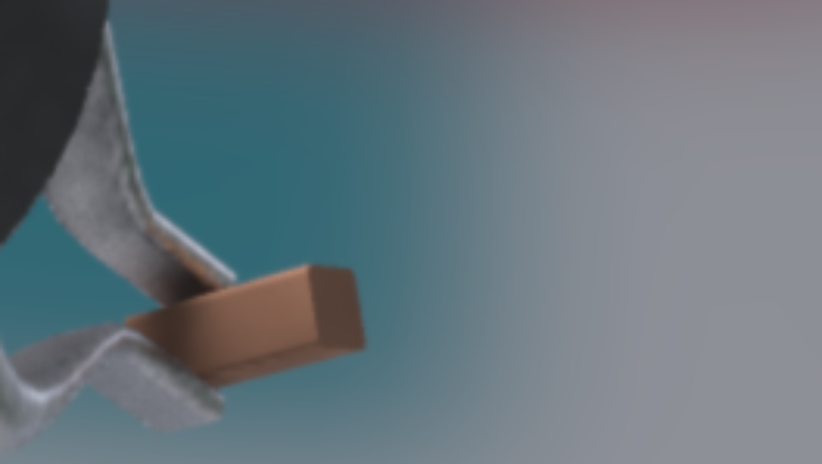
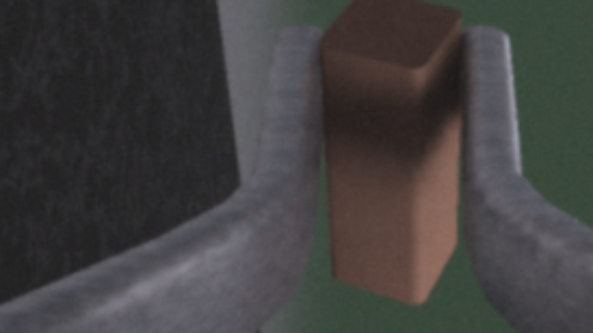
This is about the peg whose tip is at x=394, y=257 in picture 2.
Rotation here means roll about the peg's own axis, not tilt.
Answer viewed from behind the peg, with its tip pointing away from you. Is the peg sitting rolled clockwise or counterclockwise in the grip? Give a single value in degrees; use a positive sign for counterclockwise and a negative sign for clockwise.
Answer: -23

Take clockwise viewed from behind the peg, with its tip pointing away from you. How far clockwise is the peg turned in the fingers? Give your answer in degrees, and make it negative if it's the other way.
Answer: +23

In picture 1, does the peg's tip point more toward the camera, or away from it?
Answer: toward
